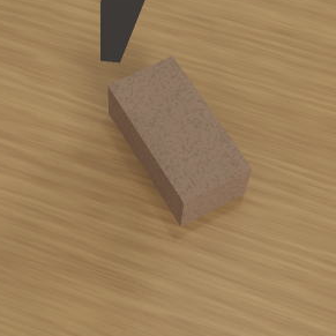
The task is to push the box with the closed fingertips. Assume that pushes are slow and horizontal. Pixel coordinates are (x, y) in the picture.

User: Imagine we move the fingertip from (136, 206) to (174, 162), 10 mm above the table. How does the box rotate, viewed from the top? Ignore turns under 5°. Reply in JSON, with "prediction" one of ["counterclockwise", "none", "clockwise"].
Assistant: {"prediction": "counterclockwise"}
